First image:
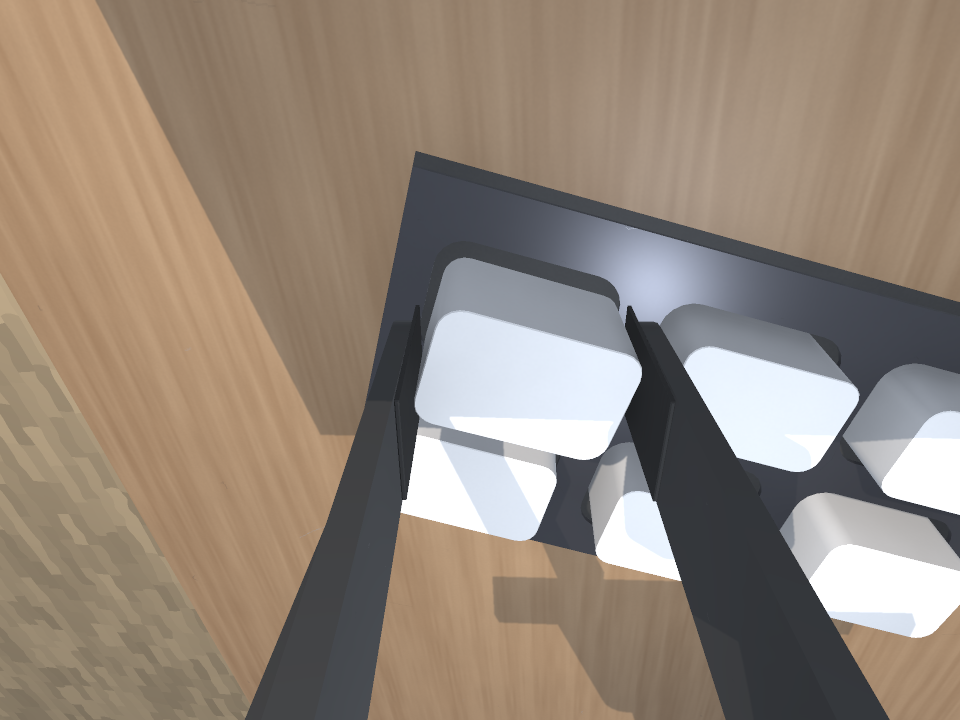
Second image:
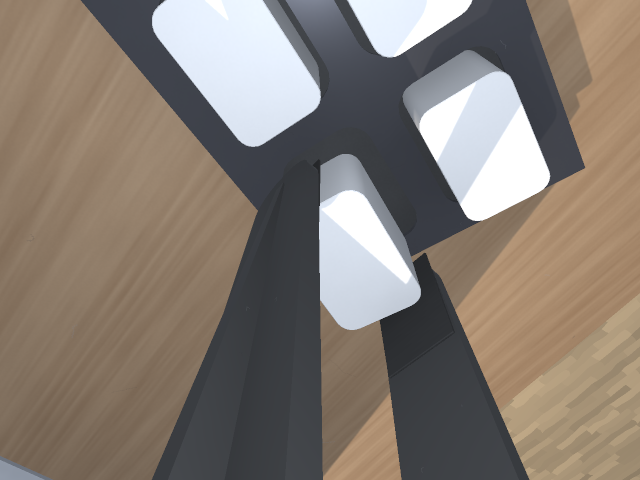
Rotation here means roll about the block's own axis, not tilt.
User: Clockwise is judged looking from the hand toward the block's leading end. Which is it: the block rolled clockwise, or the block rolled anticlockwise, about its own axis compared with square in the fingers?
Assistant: clockwise
